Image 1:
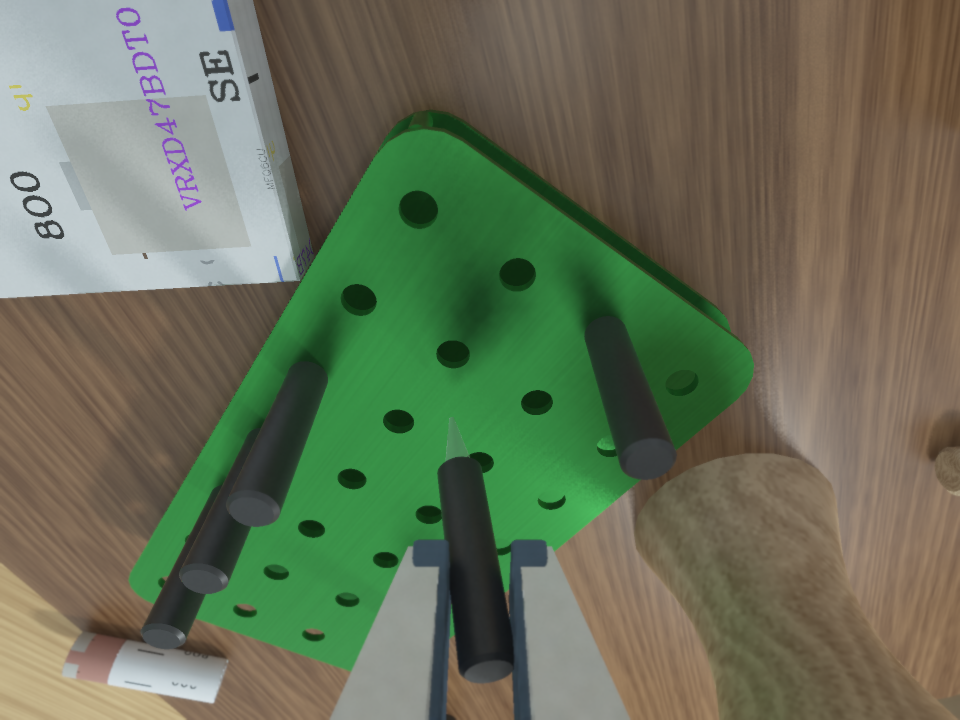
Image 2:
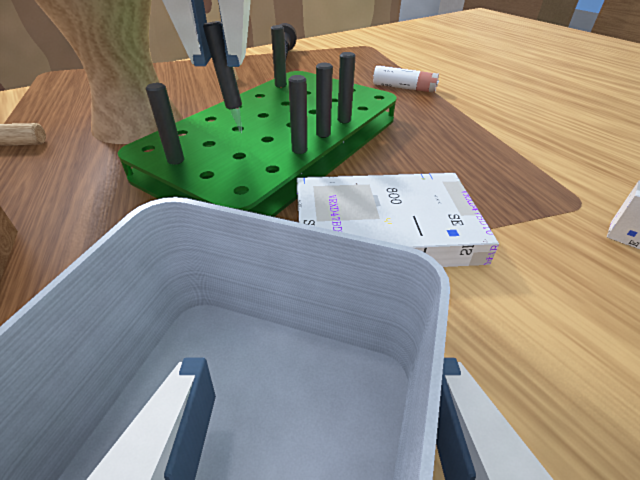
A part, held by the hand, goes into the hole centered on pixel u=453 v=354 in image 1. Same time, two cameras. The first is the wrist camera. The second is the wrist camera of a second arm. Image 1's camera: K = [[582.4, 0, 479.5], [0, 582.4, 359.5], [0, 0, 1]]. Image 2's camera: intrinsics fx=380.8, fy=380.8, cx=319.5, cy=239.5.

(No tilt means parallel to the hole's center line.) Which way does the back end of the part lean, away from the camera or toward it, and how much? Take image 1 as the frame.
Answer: Away from the camera, 4 degrees.
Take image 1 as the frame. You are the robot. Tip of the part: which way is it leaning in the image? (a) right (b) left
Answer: b
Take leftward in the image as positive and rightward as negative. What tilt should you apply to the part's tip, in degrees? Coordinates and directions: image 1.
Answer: -8°
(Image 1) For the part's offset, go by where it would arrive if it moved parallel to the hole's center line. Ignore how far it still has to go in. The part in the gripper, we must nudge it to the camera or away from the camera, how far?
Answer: To the camera, 14.8 mm.
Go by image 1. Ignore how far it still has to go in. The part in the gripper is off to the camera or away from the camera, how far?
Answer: Away from the camera, 14.8 mm.
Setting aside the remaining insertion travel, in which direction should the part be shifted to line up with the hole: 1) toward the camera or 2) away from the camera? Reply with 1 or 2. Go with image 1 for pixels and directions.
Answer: 1
